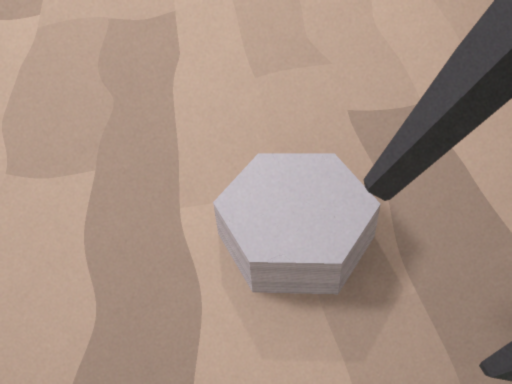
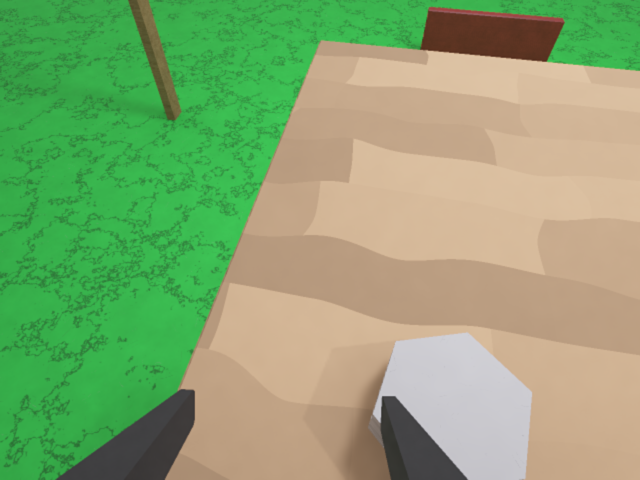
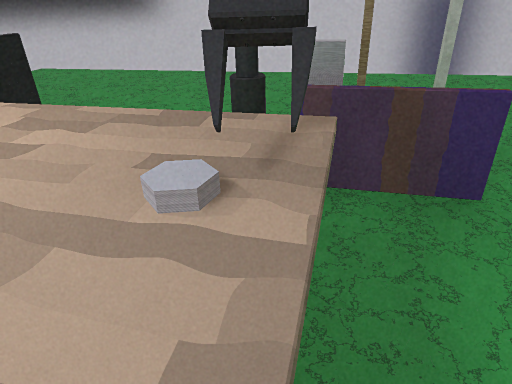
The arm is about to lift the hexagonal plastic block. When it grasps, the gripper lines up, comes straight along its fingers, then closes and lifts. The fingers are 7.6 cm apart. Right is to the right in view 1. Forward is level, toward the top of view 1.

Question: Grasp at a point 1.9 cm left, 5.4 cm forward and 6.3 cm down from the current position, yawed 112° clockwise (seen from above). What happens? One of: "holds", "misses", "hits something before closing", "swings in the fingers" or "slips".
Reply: hits something before closing
